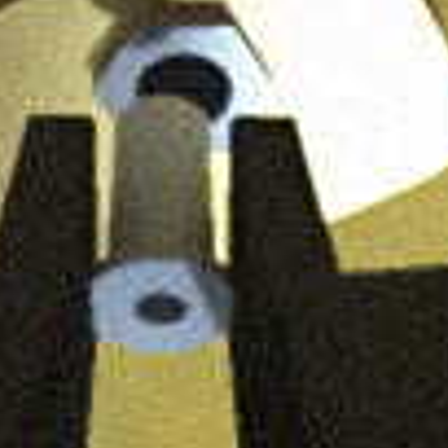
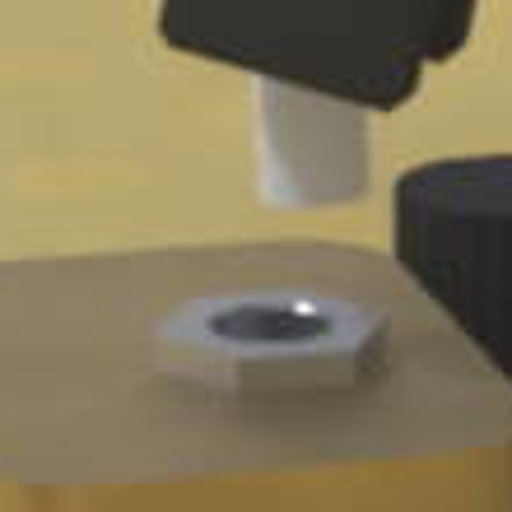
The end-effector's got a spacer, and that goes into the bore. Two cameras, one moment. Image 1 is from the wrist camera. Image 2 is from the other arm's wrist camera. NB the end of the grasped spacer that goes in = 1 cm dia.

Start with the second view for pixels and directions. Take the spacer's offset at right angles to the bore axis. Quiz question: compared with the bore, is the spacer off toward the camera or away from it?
Away from it

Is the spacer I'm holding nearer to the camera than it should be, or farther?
It's farther than it should be.

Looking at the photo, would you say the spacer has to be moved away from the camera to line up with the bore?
No

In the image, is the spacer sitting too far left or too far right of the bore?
Right

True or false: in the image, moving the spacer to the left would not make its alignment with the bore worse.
True

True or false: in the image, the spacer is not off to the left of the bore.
True
